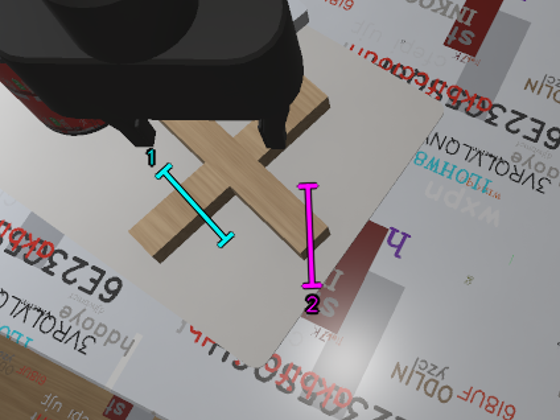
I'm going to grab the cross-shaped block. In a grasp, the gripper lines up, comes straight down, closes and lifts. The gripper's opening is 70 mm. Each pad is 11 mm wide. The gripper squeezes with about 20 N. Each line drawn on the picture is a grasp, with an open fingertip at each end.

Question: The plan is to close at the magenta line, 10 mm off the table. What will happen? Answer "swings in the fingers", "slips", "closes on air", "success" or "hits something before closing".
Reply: slips
